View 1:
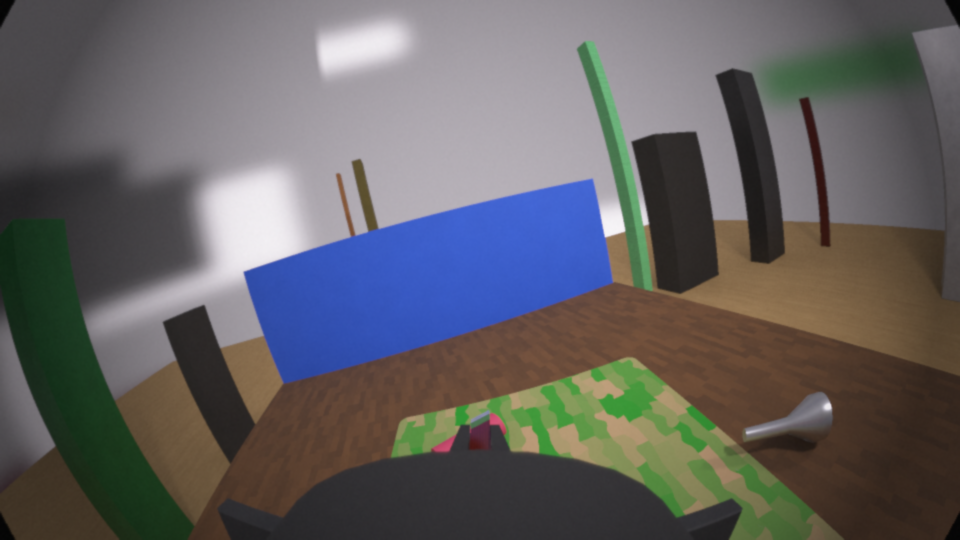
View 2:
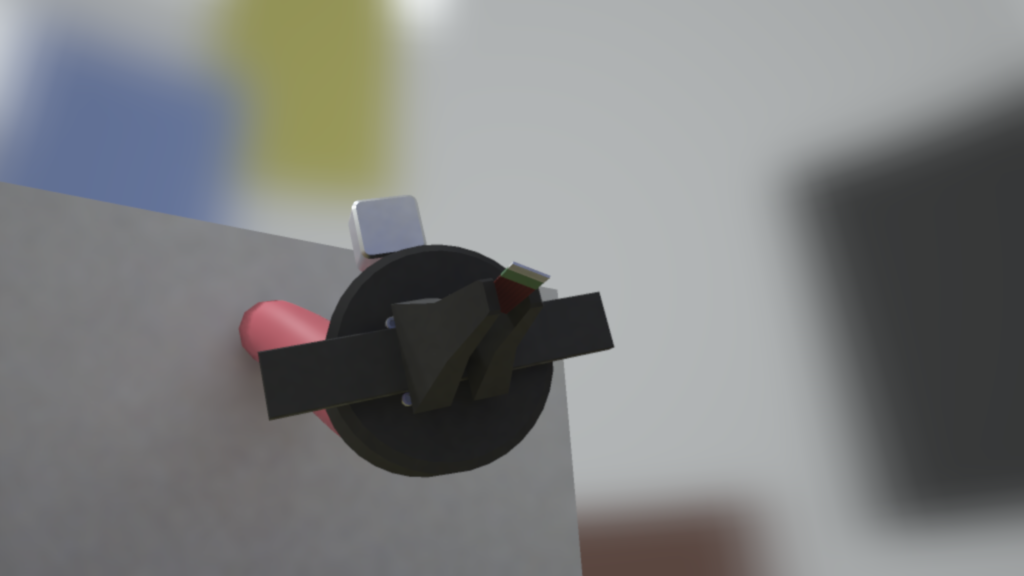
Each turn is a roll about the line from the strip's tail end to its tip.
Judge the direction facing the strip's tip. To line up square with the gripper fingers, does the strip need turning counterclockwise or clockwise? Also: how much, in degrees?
counterclockwise, 30.6°

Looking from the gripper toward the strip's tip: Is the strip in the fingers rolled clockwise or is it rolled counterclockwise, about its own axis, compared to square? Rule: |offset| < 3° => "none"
counterclockwise

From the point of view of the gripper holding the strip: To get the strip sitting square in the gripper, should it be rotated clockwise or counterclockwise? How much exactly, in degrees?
clockwise, 30.6°

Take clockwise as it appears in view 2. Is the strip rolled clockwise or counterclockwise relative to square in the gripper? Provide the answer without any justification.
clockwise
